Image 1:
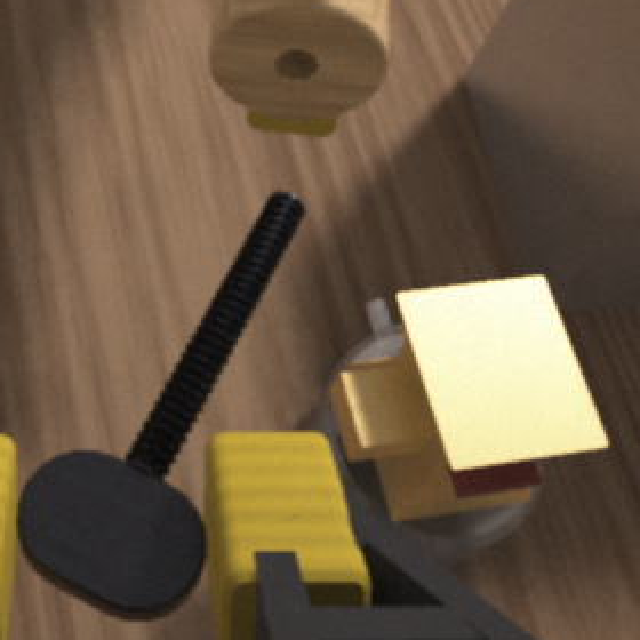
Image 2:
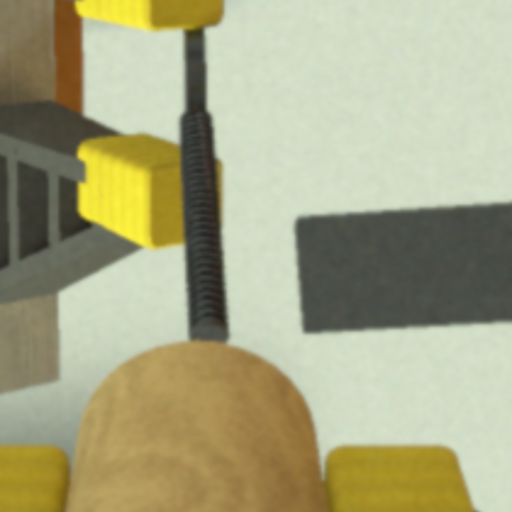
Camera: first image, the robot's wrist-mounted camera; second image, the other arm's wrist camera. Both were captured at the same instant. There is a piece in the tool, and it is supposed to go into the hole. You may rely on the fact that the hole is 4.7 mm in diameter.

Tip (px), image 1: (287, 203)
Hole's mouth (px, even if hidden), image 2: (197, 443)
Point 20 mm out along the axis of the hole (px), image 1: (286, 223)

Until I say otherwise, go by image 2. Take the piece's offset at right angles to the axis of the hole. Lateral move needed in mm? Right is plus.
-1.1 mm

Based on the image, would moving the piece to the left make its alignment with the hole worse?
No
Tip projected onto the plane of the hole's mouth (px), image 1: (296, 73)
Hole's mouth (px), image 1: (296, 66)
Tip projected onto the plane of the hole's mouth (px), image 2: (211, 444)
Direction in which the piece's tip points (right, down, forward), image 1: [0.46, -0.67, 0.58]
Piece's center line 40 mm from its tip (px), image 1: (93, 565)
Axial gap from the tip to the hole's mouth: 17.0 mm
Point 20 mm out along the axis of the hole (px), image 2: (197, 321)

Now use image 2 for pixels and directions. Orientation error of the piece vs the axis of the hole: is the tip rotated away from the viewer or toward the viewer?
Away

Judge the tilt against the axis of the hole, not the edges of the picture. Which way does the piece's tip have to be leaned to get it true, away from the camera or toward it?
Toward
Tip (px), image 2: (209, 338)

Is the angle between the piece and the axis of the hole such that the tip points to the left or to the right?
Right

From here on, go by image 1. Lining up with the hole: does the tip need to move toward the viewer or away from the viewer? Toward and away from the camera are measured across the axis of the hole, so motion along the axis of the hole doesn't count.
Toward
